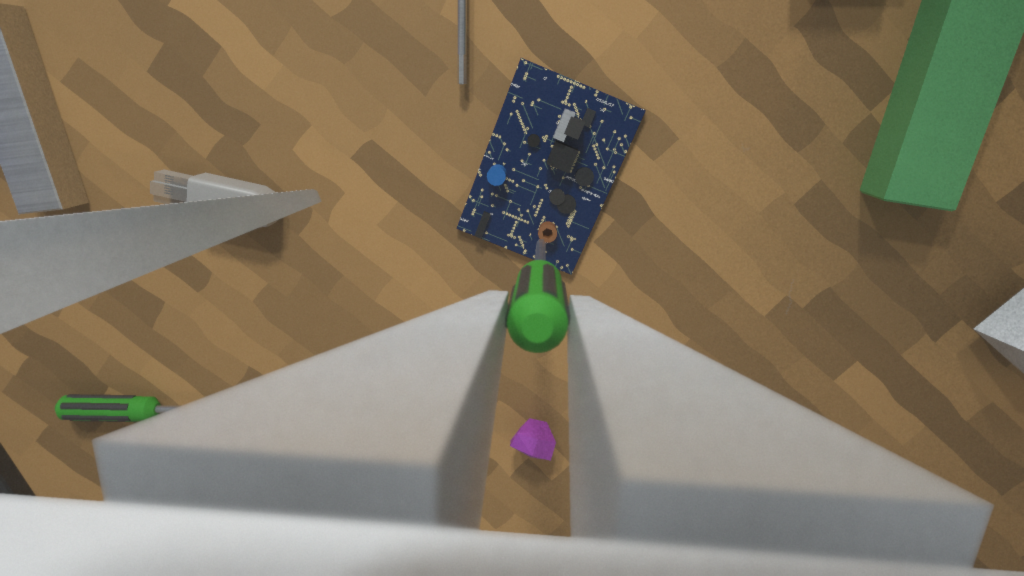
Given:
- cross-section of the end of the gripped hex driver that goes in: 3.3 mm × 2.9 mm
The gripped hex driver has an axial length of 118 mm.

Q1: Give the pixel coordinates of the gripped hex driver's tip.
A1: (540, 243)
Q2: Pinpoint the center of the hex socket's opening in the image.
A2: (547, 233)
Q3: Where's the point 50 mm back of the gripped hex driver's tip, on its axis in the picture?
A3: (540, 265)
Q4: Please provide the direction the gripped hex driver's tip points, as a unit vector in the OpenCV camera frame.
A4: [0.05, -0.20, 0.98]
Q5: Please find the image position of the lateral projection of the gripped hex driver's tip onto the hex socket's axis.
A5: (547, 241)
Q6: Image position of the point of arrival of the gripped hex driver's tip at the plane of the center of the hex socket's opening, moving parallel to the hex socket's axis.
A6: (541, 234)
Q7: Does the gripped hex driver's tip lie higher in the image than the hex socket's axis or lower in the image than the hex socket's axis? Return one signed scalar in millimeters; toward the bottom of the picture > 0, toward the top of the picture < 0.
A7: 0.6
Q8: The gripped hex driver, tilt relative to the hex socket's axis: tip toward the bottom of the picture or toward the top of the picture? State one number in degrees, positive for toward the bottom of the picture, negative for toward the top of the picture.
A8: 7
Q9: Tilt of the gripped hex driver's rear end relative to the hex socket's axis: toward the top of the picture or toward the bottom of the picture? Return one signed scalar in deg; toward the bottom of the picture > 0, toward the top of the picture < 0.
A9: -7
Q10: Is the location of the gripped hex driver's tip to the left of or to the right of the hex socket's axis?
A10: Left
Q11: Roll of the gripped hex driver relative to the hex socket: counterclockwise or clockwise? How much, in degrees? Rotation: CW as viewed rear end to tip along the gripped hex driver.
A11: Unclear from this view: somewhere between 1° counterclockwise and 29° counterclockwise. I'd look again from closer, or from another side.
